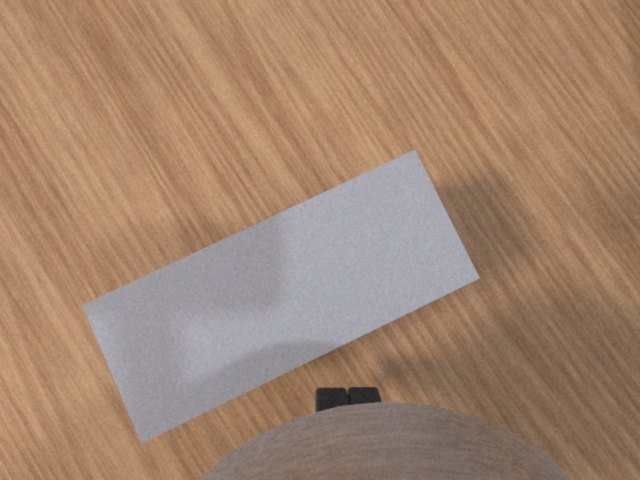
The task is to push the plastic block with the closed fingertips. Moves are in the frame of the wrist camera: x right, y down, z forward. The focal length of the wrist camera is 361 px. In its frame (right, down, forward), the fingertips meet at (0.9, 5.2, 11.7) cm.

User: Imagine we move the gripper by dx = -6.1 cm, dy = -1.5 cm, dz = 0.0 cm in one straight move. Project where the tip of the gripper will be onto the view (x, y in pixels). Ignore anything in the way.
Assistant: (158, 354)

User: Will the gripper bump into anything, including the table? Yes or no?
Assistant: Yes

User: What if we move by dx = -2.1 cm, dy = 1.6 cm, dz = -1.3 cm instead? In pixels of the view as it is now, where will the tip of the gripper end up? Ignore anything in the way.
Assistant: (275, 476)

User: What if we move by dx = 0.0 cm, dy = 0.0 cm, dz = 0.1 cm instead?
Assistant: (346, 399)

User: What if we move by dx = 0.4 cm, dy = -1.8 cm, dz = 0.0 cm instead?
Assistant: (359, 345)

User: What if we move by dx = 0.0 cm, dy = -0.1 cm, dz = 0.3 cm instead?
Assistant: (346, 396)

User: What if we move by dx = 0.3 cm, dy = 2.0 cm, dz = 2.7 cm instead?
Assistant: (349, 421)
